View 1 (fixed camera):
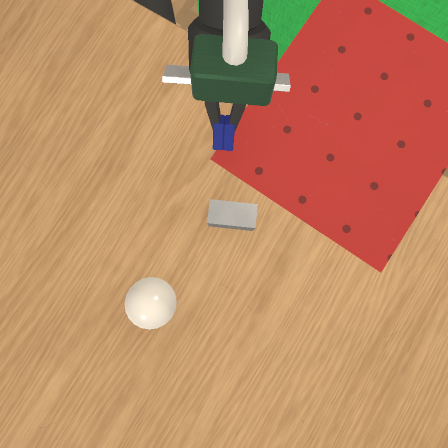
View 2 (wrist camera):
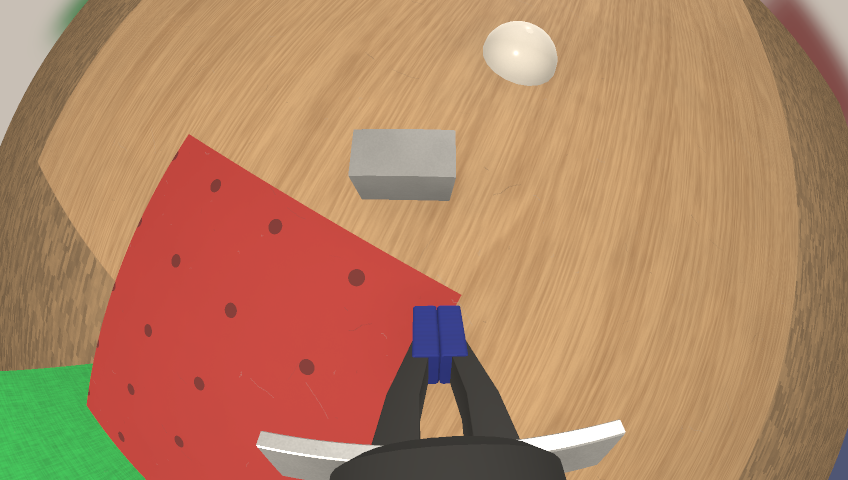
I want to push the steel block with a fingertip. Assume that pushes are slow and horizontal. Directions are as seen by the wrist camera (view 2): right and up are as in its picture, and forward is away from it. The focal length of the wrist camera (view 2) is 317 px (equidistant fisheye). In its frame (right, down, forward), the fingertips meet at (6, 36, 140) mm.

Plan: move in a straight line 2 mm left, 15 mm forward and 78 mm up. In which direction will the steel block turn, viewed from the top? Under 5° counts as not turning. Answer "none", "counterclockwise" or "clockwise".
counterclockwise
